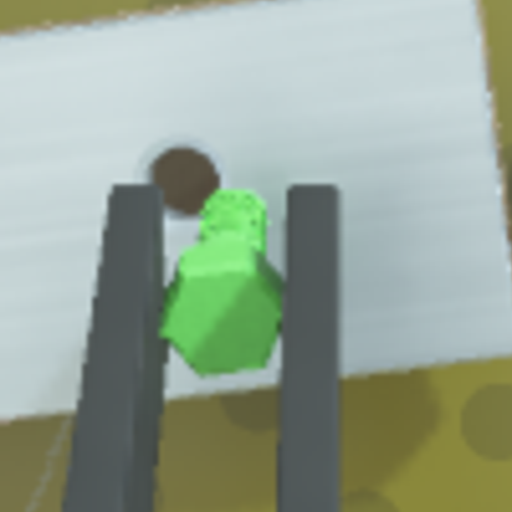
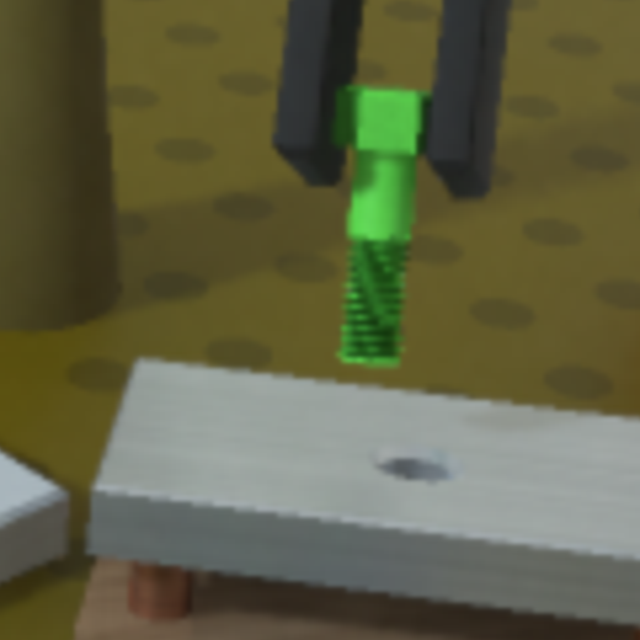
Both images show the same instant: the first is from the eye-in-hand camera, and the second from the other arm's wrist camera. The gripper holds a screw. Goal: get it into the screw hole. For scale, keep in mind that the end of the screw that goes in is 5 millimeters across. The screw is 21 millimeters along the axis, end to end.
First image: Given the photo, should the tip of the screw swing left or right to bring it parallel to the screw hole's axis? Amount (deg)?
4° right
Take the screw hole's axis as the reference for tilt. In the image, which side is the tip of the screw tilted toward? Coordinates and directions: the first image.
Left
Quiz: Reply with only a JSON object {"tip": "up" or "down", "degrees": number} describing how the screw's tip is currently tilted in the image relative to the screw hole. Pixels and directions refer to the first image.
{"tip": "up", "degrees": 12}
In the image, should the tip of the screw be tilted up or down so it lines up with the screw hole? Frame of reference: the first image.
down
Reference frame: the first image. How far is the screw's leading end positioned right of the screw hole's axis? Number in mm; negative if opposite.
4.9
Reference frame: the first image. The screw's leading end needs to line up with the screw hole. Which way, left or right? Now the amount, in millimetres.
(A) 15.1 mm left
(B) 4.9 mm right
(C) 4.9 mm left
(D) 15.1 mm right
C
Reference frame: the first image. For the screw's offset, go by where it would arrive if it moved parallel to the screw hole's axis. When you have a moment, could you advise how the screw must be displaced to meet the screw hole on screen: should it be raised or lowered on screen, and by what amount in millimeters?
Raised, 1.8 mm
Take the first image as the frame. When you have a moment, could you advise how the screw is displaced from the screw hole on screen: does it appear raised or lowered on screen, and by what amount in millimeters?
Lowered, 1.8 mm
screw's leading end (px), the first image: [234, 218]
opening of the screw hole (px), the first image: [181, 184]
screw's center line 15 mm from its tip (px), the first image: [226, 288]
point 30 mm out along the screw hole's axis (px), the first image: [122, 231]
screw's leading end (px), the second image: [369, 360]
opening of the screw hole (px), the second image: [417, 462]
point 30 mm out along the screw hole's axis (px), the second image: [462, 94]
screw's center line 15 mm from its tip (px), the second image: [385, 170]
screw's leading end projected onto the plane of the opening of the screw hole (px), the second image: [360, 444]
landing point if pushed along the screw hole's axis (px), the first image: [244, 208]
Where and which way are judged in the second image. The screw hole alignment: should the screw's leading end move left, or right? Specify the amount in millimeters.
4.6 mm right
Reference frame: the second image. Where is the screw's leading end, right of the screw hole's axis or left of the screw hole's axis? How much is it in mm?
4.6 mm left
